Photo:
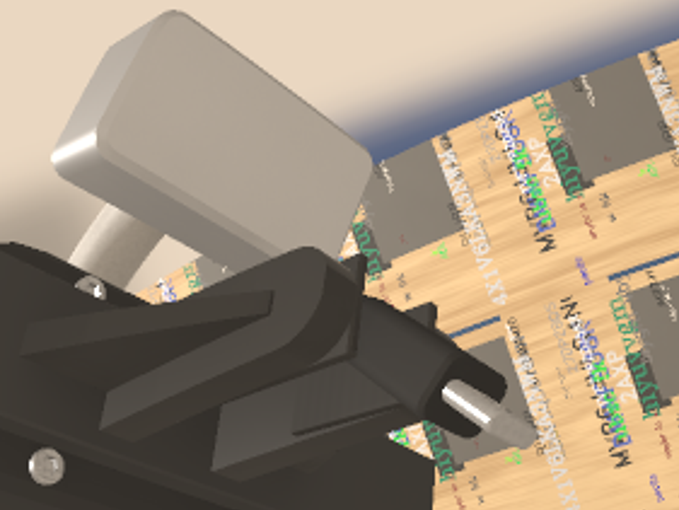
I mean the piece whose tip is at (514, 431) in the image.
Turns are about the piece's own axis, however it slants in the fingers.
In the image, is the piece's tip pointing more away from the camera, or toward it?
toward
